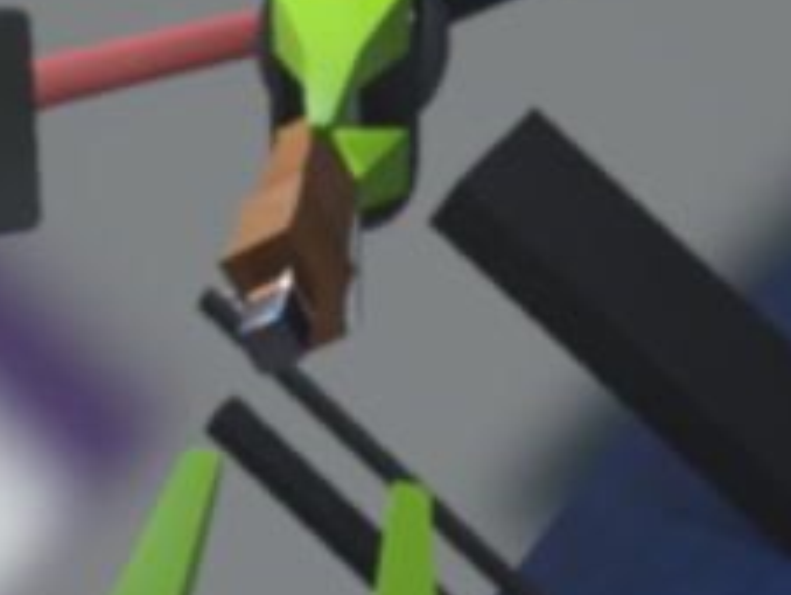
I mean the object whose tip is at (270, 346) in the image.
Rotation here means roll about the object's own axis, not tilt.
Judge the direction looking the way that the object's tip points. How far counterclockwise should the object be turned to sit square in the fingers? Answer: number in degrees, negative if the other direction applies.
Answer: 27
